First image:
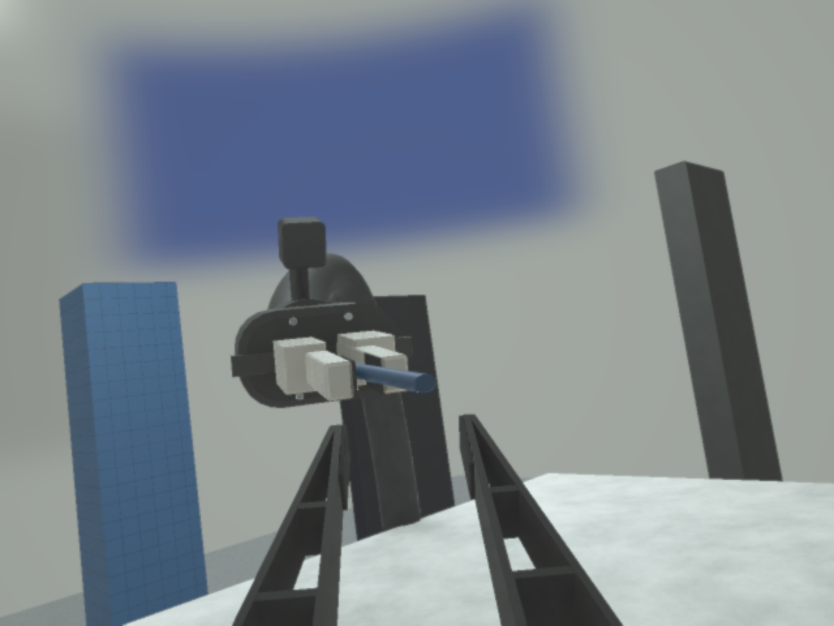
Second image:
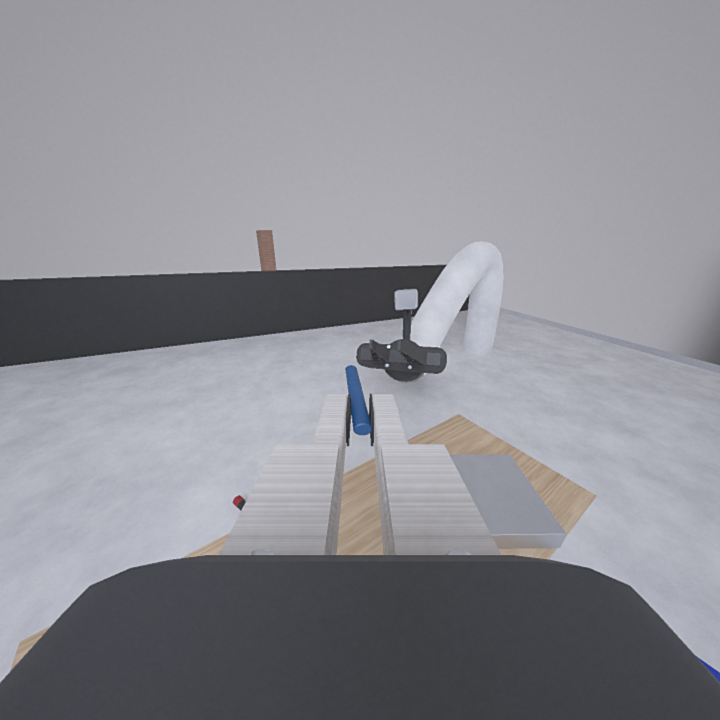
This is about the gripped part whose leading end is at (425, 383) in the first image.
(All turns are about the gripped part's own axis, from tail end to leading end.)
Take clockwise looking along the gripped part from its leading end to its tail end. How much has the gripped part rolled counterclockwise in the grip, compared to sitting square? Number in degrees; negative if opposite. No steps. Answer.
+3
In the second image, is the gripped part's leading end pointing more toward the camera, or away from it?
away
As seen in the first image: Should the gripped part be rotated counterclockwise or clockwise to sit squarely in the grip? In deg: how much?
3 degrees clockwise
